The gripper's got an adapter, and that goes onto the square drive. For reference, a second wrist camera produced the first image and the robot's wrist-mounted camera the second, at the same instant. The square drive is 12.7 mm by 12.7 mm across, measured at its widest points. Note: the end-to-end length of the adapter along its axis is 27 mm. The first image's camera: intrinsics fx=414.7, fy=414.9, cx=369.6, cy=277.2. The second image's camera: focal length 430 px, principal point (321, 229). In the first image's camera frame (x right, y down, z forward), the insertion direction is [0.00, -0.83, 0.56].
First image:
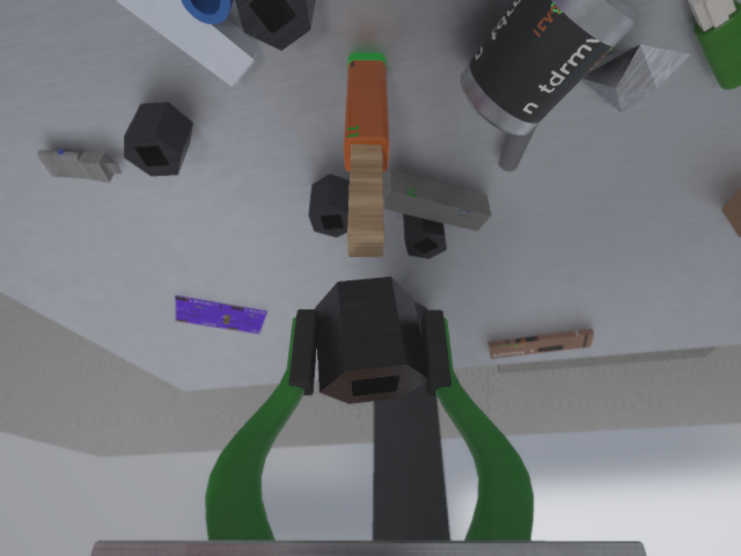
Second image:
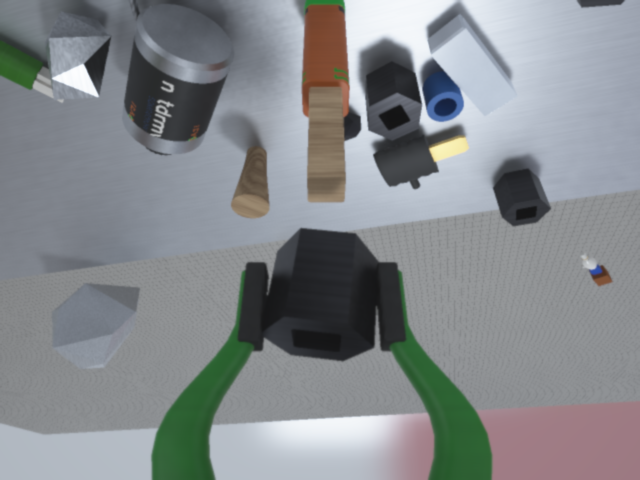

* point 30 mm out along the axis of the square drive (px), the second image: (326, 267)
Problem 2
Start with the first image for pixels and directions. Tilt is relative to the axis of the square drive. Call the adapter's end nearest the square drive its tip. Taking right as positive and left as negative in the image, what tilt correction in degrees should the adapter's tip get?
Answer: 7°
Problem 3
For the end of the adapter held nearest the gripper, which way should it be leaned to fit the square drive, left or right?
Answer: left
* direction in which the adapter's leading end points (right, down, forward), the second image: [0.12, -0.80, 0.58]
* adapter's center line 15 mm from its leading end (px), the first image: (370, 345)
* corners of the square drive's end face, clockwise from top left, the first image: (347, 234), (384, 234), (383, 257), (348, 257)
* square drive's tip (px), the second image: (326, 190)
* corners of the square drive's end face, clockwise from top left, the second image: (306, 177), (346, 177), (344, 202), (307, 202)
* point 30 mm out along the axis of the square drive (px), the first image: (365, 322)
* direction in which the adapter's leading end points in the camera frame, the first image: [-0.12, -0.83, 0.55]
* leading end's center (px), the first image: (364, 302)
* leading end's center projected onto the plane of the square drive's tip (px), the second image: (327, 195)
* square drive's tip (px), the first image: (365, 246)
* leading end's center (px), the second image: (327, 255)
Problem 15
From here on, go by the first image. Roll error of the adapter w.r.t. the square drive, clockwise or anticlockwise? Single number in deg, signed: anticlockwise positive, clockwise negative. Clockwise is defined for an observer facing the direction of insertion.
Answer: 0
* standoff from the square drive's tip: 24.3 mm
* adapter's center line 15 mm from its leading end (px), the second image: (321, 299)
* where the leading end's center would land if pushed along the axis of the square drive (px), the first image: (364, 241)
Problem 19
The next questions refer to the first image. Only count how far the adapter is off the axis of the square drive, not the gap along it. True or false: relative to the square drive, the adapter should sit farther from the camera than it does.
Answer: True
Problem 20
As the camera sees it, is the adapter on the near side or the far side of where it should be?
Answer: the near side
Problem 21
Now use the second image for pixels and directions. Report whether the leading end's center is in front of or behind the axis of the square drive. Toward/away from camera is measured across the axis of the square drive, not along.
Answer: behind
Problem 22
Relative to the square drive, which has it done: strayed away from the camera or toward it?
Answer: away
